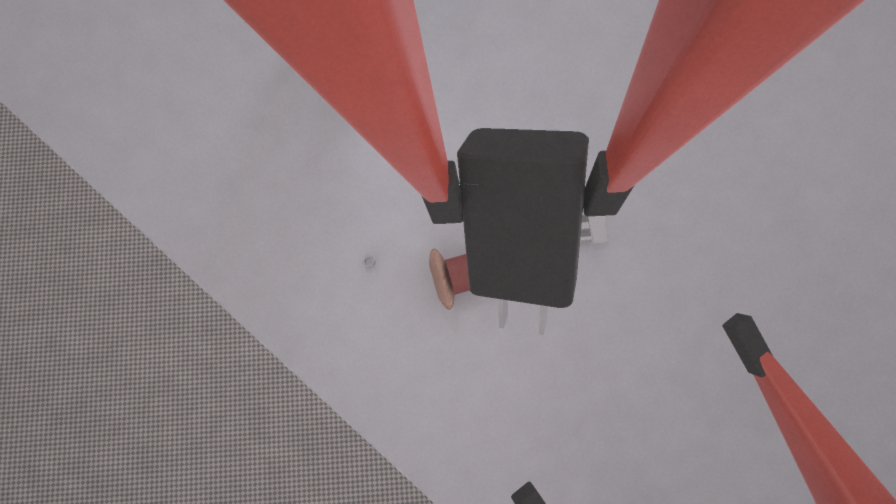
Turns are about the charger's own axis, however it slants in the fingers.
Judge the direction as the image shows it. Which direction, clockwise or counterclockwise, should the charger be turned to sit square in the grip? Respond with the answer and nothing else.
Counterclockwise
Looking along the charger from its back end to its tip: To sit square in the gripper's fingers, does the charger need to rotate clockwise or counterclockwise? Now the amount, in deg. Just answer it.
Counterclockwise, 15°
